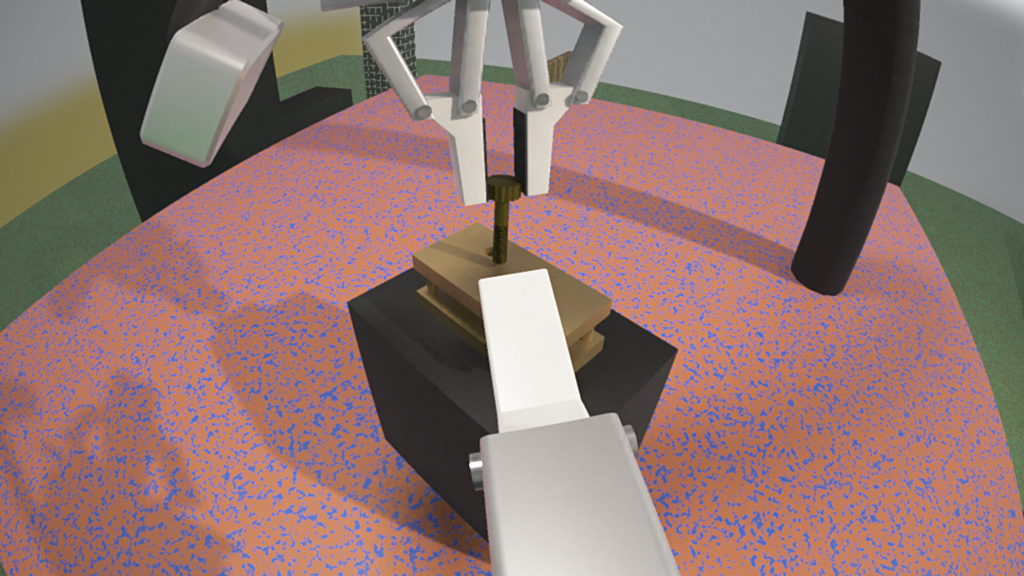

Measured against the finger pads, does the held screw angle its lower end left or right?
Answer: Left

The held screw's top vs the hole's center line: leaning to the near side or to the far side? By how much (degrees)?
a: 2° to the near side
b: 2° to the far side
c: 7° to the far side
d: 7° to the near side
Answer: c

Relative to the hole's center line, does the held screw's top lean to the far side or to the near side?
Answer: Far side

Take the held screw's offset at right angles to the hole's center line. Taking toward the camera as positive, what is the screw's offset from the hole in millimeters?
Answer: 10.4 mm

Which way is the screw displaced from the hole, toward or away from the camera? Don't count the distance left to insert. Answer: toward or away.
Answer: toward

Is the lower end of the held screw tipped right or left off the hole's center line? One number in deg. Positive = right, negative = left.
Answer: -1

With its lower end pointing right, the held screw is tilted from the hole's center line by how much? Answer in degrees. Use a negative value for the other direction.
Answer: -1
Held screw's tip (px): [499, 261]
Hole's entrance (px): [491, 251]
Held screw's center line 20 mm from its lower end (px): [501, 216]
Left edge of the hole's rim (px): [483, 251]
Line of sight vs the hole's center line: 55°
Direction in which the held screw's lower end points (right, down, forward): [-0.05, 0.84, 0.54]
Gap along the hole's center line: 2.4 mm
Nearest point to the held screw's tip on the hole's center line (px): [491, 247]
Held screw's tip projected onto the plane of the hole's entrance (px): [499, 266]
